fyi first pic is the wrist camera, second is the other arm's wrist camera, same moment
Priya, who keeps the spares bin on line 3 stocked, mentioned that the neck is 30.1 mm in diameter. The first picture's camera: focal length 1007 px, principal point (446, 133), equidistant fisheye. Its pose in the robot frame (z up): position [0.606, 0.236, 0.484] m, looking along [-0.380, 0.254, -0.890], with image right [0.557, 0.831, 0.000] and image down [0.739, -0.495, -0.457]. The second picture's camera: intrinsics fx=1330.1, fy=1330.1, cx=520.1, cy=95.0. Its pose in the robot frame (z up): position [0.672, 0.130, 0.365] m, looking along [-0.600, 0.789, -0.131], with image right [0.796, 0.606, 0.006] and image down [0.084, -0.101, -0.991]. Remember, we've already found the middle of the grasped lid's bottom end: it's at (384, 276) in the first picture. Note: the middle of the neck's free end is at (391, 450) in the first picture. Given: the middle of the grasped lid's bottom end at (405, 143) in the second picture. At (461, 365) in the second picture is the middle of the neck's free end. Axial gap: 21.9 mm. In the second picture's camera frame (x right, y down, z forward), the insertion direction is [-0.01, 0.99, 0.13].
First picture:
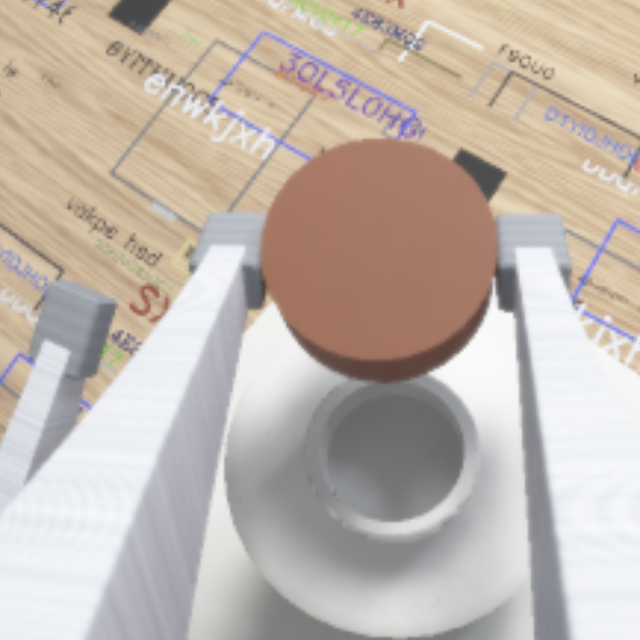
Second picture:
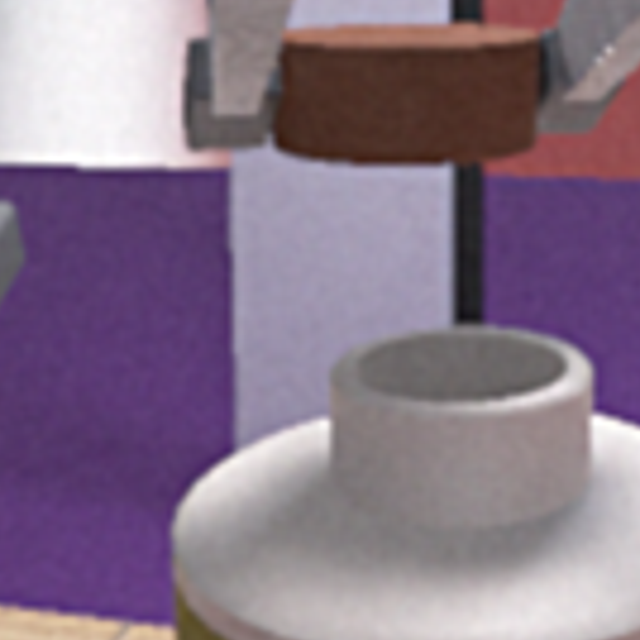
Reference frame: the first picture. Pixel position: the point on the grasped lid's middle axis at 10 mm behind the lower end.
(380, 254)
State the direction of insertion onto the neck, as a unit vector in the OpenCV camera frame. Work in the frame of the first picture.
[0.00, 0.46, 0.89]
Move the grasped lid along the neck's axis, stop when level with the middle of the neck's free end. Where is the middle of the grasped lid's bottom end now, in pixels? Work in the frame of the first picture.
(391, 317)
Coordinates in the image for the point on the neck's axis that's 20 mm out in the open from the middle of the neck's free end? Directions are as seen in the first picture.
(384, 429)
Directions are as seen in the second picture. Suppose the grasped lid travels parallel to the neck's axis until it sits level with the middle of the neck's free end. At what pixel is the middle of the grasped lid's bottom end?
(406, 308)
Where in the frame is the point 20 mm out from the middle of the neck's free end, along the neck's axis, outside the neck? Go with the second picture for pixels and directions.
(461, 193)
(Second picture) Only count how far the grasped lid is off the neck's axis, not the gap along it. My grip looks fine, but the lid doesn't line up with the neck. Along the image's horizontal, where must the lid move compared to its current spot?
To the right of it.
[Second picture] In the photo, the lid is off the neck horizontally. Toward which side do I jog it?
The right side
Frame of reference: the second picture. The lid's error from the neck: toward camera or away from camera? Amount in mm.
Away from camera, 23 mm.
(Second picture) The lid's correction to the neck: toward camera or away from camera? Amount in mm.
Toward camera, 23 mm.
